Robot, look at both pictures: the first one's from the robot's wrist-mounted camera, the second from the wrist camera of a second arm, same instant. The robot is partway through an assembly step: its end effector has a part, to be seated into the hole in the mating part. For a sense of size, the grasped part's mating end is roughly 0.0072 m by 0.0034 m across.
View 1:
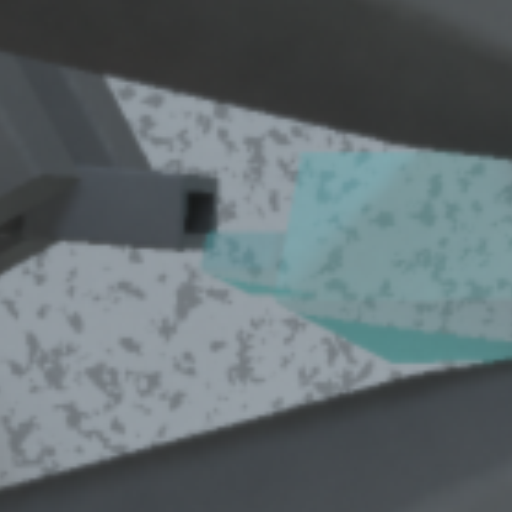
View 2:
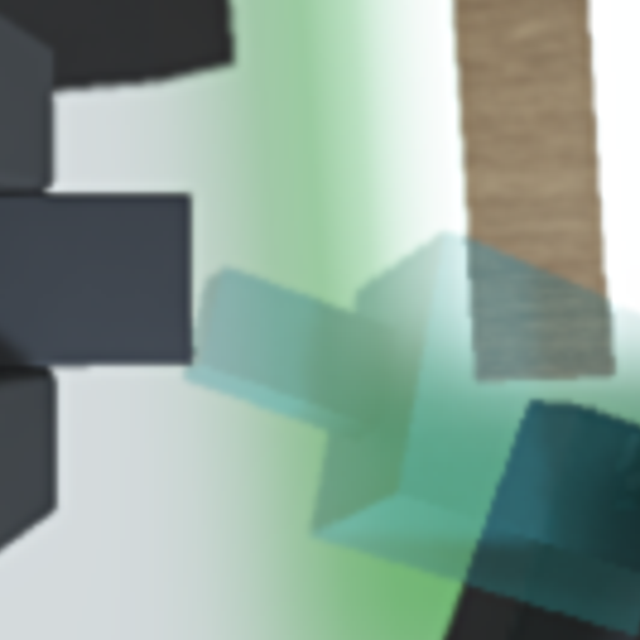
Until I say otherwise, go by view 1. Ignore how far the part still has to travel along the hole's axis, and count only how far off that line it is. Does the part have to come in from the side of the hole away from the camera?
No
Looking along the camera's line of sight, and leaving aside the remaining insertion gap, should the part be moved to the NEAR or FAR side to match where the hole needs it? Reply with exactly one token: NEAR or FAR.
FAR
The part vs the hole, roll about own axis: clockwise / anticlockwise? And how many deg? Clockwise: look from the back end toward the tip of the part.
clockwise, 19°
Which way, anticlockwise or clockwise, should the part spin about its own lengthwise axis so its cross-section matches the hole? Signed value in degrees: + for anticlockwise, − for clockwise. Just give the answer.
19
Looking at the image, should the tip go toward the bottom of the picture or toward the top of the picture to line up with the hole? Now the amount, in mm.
up, 4.3 mm
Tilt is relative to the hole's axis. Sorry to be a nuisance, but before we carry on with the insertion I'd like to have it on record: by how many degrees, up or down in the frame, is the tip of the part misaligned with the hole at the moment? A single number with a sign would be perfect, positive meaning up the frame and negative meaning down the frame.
-5°
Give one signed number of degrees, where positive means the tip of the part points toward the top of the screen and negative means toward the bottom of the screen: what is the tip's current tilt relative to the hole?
-5
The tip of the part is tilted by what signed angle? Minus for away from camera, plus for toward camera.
-20°
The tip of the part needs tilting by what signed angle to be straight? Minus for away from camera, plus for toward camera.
+20°
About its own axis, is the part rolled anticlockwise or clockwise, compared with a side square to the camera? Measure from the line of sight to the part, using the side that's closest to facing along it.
clockwise
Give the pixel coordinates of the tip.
[227, 264]
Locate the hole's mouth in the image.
[199, 213]
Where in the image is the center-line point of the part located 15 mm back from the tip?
[373, 262]
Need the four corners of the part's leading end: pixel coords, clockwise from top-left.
[206, 232], [254, 259], [247, 294], [198, 269]
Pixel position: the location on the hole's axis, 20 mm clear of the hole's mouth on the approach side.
[418, 231]
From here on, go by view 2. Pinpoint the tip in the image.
[202, 321]
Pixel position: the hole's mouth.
[172, 278]
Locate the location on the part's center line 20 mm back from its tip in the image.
[476, 421]
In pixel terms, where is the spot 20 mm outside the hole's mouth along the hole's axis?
[460, 274]
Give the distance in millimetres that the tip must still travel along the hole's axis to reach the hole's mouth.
3.7 mm
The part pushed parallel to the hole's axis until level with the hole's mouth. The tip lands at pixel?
[148, 322]
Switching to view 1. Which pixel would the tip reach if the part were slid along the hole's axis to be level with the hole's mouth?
[185, 260]
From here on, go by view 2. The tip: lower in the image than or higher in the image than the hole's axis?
lower
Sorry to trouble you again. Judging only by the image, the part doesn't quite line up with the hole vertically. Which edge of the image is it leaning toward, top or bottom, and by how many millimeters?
Bottom, 2.8 mm
